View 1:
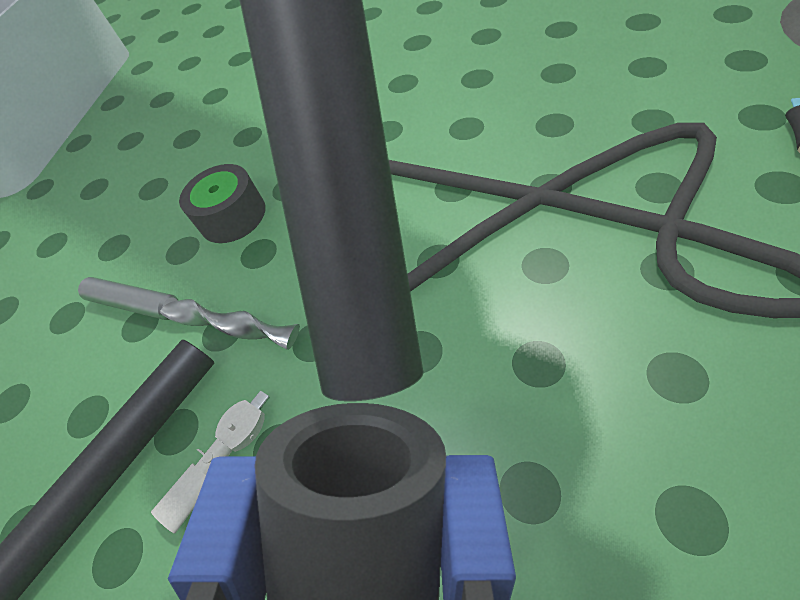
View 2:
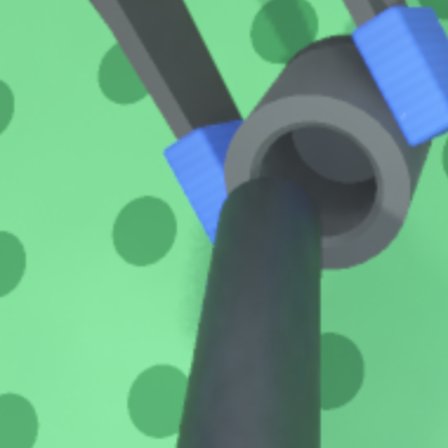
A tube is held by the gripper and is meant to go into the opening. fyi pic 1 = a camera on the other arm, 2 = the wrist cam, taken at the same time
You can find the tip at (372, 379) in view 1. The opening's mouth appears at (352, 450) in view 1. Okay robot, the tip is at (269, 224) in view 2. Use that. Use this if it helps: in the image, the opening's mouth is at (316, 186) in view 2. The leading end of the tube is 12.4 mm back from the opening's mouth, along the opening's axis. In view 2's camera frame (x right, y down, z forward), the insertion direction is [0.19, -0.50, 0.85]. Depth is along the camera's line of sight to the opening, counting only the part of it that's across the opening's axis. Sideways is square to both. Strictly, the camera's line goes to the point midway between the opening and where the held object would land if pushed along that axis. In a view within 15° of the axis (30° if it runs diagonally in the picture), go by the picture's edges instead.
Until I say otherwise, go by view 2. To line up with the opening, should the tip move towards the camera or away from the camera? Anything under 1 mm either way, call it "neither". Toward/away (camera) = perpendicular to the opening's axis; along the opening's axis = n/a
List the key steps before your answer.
View 2: tip at (269, 224), opening at (316, 186)
View 1: tip at (372, 379), opening at (352, 450)
Let g be the gap along the axis, d the offset away from view 2's camera, and s the offset to the right in view 2
s ≈ -3.0 mm
In view 2 it looks 7.3 mm out along the axis: 0.46 g + 0.89 d + 0.02 s = 7.3
In view 1 it looks 8.9 mm out along the axis: 0.82 g + 0.22 d + 0.53 s = 8.9
Solving: g = 12.3 mm, d = 1.9 mm
=> towards

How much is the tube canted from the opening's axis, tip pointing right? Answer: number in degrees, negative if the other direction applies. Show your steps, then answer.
Tip at (269, 224)
30 mm back along its center line: (258, 343)
If it were straight, that would be at (202, 342)
The difference has a component of 50.0 px right
At about 9.05 px/mm, that's 50.0 / 9.05 = 5.5 mm
Its rear end leans asin(5.5 / 30) = 11° that way, so its tip points left
=> -11

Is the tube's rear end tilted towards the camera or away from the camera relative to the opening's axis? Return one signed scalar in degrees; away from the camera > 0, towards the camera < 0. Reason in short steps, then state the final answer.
Tip at (269, 224)
30 mm back along its center line: (258, 343)
If it were straight, that would be at (202, 342)
The difference has a component of 22.1 px towards the camera
At about 7.29 px/mm, that's 22.1 / 7.29 = 3.0 mm
Its rear end leans asin(3.0 / 30) = 6° that way, so its tip points away from the camera
=> -6
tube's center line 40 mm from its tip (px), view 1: (313, 60)
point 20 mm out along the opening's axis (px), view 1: (349, 320)
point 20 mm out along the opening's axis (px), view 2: (281, 250)
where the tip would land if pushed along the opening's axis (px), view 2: (291, 186)
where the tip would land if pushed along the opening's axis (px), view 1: (372, 458)
